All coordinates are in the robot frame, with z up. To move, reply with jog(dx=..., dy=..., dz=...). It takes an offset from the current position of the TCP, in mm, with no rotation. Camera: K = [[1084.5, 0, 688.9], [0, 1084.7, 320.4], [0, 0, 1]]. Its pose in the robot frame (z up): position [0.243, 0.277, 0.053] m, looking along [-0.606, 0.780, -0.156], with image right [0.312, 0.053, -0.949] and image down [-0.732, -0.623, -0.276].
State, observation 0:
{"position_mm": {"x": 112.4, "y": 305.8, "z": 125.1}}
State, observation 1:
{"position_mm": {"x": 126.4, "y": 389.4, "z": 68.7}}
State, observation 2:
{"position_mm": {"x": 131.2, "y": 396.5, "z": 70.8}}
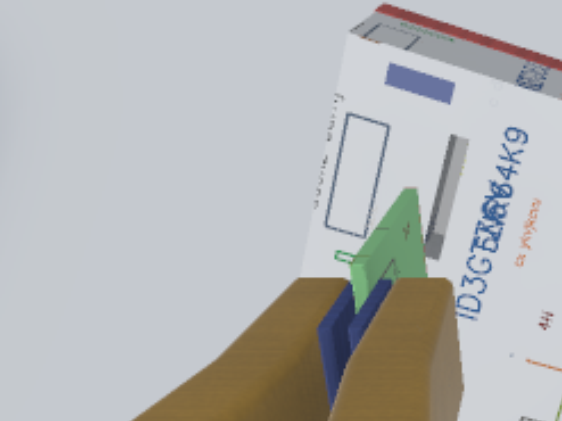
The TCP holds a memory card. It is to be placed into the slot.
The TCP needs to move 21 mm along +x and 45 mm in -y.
jog(dx=21.0, dy=-45.0, dz=0.0)
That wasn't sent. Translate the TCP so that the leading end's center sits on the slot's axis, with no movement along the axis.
jog(dx=0.0, dy=0.0, dz=0.9)
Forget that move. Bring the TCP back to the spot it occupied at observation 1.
jog(dx=-4.8, dy=-7.1, dz=-2.1)
